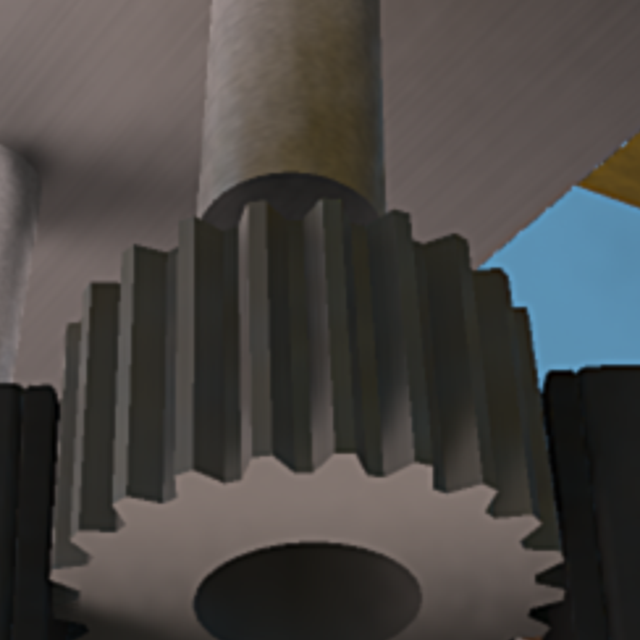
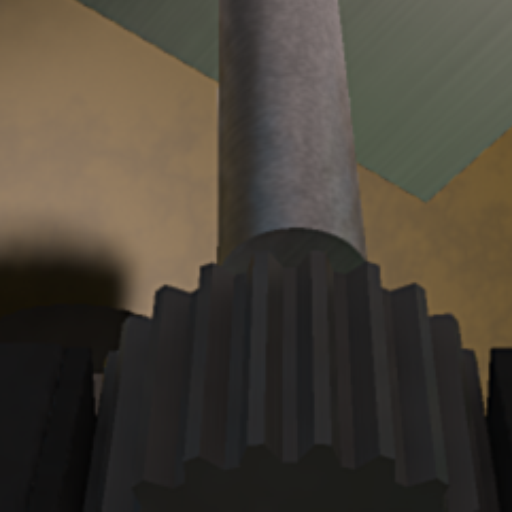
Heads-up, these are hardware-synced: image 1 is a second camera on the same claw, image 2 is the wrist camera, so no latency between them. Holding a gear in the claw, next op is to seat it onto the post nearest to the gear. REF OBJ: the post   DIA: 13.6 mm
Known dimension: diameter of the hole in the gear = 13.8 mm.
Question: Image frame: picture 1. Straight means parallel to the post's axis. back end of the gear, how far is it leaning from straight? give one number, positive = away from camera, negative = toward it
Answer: +4°
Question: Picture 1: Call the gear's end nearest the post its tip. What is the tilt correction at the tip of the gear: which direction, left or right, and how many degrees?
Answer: Right, 2°
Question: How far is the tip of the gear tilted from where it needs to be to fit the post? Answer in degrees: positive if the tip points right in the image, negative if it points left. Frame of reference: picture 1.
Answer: -2°
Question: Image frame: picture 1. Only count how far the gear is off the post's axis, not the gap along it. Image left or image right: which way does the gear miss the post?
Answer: Image right
